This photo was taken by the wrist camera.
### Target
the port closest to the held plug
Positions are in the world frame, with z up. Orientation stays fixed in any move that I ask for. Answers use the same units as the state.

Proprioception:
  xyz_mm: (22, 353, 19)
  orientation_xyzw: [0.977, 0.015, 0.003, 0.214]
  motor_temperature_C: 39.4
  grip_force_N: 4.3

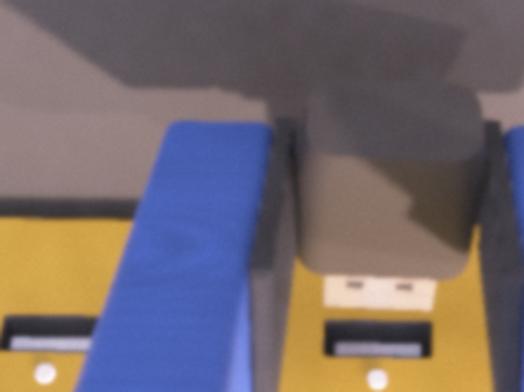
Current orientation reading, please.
[0.977, 0.015, 0.003, 0.214]
